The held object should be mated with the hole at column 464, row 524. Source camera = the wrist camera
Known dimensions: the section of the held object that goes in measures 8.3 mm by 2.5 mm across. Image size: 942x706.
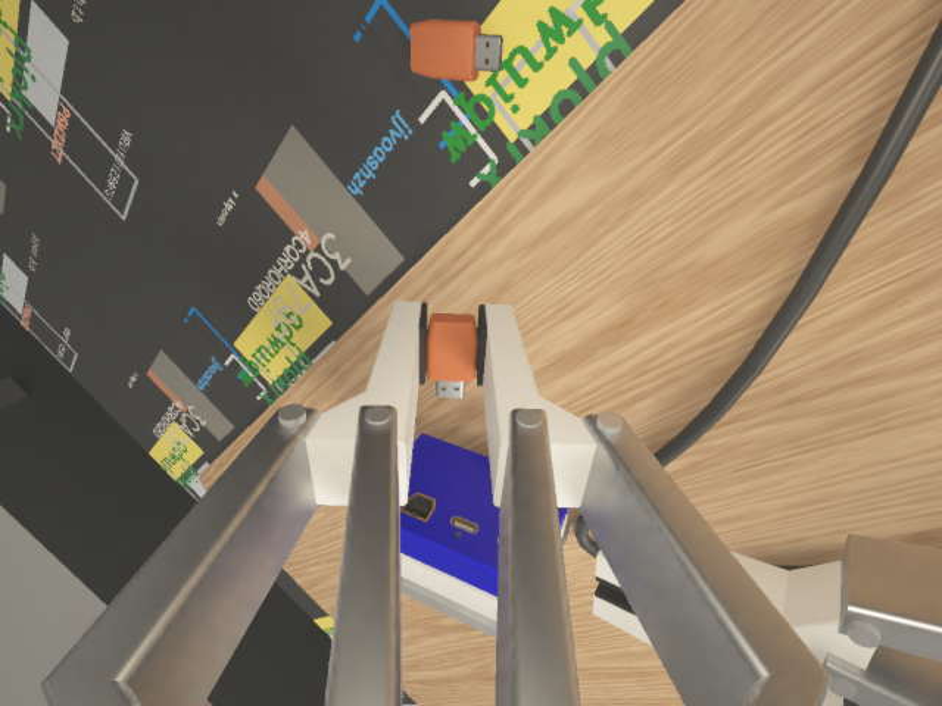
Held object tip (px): (449, 395)
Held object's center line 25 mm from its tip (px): (452, 319)
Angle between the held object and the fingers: 90 deg
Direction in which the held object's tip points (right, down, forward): [-0.06, 0.84, 0.54]
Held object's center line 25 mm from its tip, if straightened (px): (452, 319)
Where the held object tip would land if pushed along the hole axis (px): (445, 507)

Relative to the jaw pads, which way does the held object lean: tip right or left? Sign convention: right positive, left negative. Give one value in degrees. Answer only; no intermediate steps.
0

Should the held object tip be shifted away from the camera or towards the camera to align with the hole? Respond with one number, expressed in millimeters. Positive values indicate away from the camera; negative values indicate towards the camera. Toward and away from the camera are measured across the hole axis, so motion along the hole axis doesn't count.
-6.8

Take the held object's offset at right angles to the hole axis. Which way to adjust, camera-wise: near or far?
Near.

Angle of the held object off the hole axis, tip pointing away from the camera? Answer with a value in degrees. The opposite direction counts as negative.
0

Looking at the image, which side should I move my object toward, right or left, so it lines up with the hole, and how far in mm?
Right, 6.7 mm

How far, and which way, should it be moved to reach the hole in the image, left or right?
6.7 mm right

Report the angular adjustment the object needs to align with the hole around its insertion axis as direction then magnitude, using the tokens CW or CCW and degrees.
CW 26

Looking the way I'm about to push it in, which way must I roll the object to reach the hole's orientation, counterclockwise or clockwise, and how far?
Clockwise, 26°.
